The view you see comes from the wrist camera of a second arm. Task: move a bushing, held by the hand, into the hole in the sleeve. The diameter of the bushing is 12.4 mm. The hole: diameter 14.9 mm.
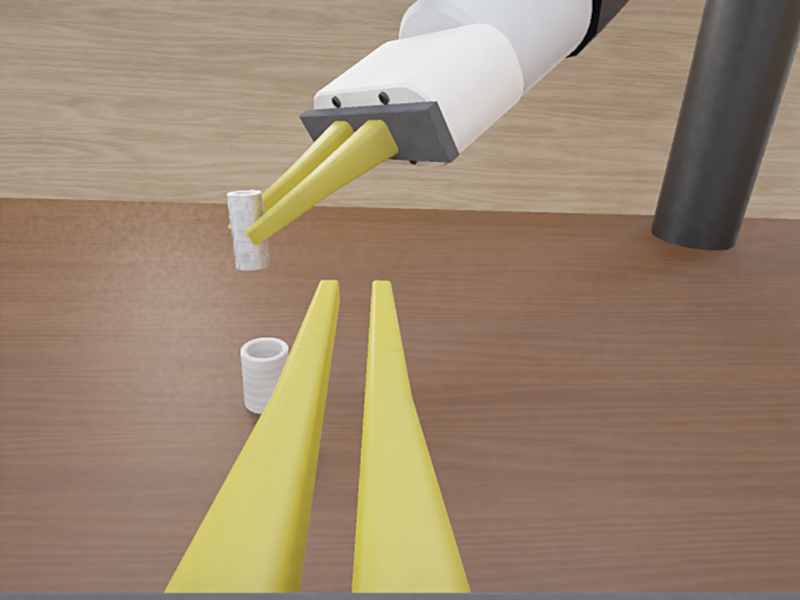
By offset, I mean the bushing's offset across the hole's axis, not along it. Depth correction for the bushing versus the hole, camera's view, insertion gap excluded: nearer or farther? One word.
farther
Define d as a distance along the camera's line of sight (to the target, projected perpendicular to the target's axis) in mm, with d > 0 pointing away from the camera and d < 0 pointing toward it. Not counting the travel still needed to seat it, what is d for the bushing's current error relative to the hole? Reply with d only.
-3
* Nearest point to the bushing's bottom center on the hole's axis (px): x=259, y=262
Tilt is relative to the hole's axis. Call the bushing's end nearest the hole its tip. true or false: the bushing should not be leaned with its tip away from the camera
false
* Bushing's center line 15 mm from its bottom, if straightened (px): x=250, y=228
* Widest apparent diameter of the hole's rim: 37 px
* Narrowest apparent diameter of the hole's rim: 18 px
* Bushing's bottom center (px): x=253, y=266
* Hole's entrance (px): x=264, y=348
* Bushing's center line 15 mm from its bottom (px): x=248, y=226
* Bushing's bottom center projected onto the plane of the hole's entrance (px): x=258, y=353
